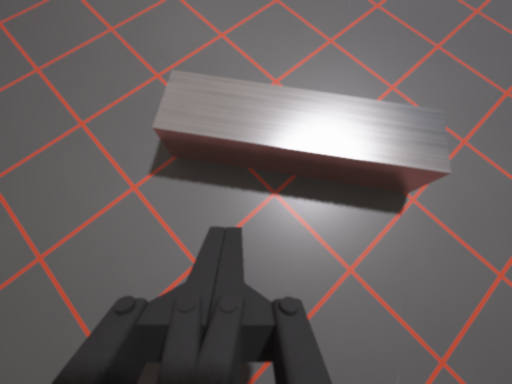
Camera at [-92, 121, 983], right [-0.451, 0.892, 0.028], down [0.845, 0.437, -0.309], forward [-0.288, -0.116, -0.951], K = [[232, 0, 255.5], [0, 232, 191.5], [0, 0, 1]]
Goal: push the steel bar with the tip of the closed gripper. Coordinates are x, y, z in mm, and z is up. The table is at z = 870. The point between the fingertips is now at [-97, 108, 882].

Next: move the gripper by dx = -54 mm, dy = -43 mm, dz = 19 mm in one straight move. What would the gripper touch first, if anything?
The steel bar
